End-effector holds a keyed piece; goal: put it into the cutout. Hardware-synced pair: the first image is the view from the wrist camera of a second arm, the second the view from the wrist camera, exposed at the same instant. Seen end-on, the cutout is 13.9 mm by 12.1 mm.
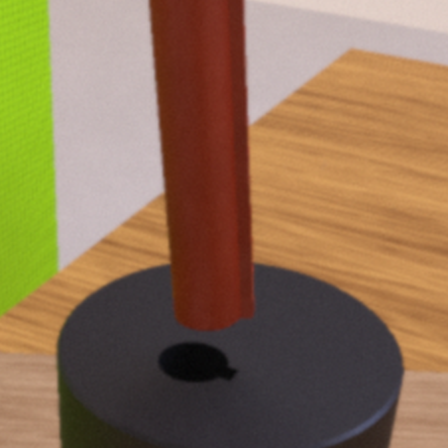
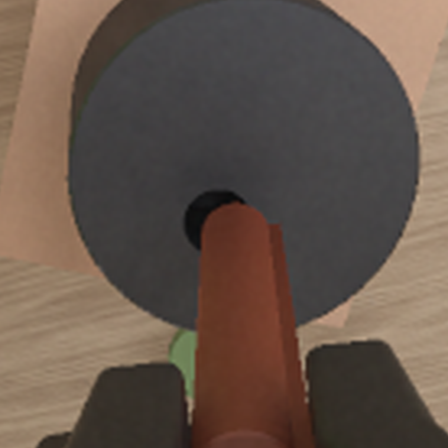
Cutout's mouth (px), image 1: [193, 361]
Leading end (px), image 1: [208, 314]
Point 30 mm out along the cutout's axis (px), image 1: [201, 201]
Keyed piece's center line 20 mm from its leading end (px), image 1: [202, 203]
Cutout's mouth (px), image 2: [217, 222]
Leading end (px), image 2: [235, 235]
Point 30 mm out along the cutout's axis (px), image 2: [239, 288]
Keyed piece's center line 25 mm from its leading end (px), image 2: [237, 291]
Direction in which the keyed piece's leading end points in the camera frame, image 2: [-0.01, -0.40, 0.92]
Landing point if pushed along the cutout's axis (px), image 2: [229, 217]
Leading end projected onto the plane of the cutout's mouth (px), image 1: [206, 360]

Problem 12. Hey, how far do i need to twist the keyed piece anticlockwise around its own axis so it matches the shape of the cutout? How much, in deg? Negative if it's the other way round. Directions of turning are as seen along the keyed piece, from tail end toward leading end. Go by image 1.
-22

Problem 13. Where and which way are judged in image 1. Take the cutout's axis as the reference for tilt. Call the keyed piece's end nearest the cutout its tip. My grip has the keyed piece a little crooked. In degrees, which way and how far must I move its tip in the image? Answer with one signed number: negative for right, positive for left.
6°

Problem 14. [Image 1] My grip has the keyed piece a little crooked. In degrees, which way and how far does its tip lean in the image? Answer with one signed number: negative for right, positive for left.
-6°

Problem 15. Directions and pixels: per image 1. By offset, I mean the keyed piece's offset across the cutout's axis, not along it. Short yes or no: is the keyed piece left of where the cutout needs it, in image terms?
No

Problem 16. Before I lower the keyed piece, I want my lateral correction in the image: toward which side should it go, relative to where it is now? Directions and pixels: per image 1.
The left.

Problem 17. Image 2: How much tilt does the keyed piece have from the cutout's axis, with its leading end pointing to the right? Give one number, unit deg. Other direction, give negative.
6

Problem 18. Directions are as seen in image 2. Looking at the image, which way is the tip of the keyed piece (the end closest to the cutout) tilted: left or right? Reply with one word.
right
